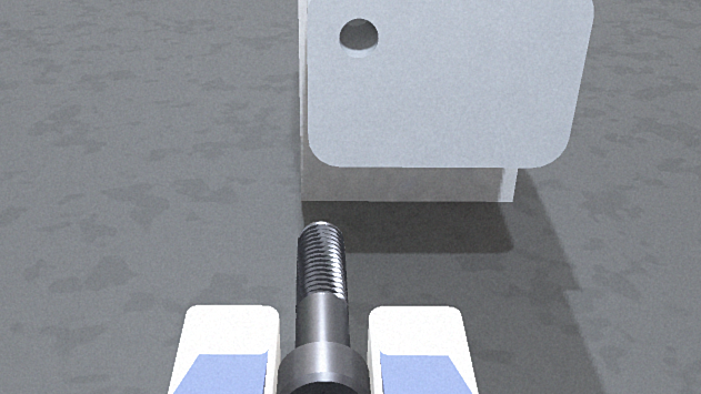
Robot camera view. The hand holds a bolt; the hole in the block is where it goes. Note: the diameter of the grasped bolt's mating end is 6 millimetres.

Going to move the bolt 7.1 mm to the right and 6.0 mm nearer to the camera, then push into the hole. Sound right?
Yes. It's already straight, so go ahead.
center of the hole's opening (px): [358, 38]
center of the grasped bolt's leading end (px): [320, 240]
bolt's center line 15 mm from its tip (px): [322, 312]
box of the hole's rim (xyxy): [339, 18, 378, 57]
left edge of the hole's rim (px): [339, 39]
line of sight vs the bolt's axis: 32°
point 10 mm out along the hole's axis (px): [361, 58]
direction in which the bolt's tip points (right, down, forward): [-0.02, -0.61, 0.80]
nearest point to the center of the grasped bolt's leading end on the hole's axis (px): [376, 195]
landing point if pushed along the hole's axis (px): [321, 73]
